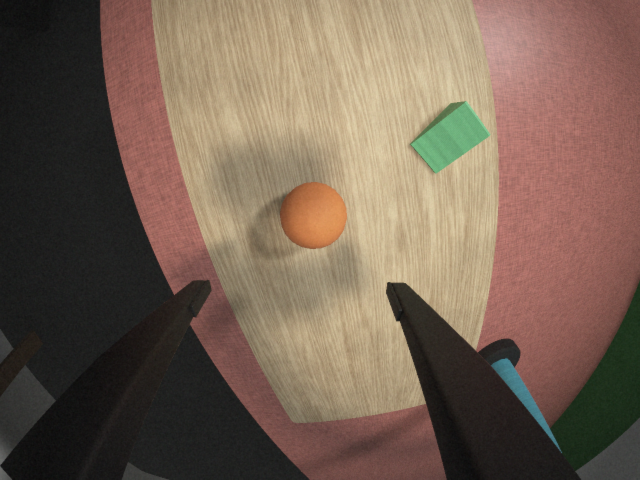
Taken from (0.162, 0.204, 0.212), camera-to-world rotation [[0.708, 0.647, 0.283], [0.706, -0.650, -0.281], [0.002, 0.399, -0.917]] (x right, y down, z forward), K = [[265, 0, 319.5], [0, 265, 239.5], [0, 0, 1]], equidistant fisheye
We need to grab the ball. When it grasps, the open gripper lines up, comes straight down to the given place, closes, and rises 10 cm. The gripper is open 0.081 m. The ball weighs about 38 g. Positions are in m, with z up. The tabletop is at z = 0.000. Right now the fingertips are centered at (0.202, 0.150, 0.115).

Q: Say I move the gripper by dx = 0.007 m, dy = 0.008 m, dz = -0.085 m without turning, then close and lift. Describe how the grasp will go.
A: It's held firmly, and lifts cleanly.
